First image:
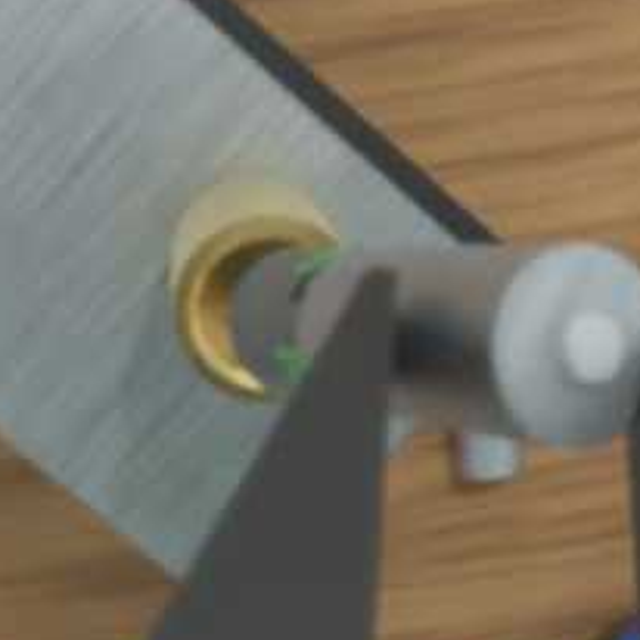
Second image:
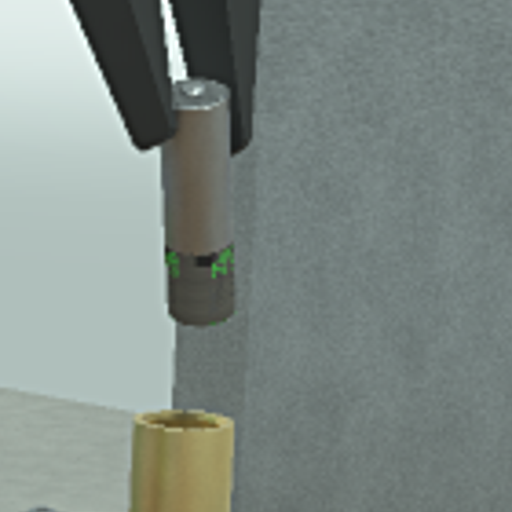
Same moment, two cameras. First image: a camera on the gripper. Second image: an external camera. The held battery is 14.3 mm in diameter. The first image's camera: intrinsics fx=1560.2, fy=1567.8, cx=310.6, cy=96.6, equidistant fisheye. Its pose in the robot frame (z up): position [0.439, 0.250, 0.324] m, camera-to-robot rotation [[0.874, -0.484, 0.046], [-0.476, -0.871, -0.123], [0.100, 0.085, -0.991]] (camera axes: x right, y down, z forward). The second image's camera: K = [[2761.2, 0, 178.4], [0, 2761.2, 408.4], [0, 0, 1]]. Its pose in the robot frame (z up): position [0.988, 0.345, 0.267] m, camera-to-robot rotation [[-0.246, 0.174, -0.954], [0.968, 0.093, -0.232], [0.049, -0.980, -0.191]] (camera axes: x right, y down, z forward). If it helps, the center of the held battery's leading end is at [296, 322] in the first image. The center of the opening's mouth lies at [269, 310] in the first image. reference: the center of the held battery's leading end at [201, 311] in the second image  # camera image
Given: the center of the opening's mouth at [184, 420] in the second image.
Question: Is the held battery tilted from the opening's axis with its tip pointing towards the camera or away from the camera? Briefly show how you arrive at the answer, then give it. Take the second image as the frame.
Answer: If it were straight, the held battery would be seen about 81° from end-on
It's seen about 61° from end-on
Its back end leans 81 - 61 = 20° towards the camera, so its tip points away from the camera
So: Away
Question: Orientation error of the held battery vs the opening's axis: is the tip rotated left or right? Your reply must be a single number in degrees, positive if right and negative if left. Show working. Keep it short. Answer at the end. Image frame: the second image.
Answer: Tip at [201, 311]
50 mm back along its center line: [192, 92]
If it were straight, that would be at [214, 70]
The difference has a component of 20.0 px left
At about 4.94 px/mm, that's 20.0 / 4.94 = 4.0 mm
Its back end leans asin(4.0 / 50) = 5° that way, so its tip points right
So: +5
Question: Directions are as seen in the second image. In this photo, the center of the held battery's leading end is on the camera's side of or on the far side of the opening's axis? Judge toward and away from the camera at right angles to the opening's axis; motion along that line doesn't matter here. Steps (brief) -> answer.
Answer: The second image: tip at [201, 311], opening at [184, 420]
The first image: tip at [296, 322], opening at [269, 310]
Let g be the gap along the axis, d the offset away from the second image's camera, and s the offset to the right in the second image
s ≈ 2.6 mm
In the second image it looks 23.0 mm out along the axis: 0.98 g + 0.19 d = 23.0
In the first image it looks 2.1 mm across the axis (right is positive): -0.91 d - 0.41 s = 2.1
Solving: g = 24.1 mm, d = -3.5 mm
So: Camera's side
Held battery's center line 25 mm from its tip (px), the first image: [416, 333]
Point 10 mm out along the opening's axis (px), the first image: [276, 331]
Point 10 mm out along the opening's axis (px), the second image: [186, 373]
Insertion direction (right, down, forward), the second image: [-0.05, 0.98, 0.19]
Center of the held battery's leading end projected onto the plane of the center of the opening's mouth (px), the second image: [196, 424]
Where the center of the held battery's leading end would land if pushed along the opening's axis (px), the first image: [276, 273]
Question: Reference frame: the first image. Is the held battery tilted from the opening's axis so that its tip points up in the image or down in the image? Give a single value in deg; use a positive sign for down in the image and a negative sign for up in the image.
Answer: +10
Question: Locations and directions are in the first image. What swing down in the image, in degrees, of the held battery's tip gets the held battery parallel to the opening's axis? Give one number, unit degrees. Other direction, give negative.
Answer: -10
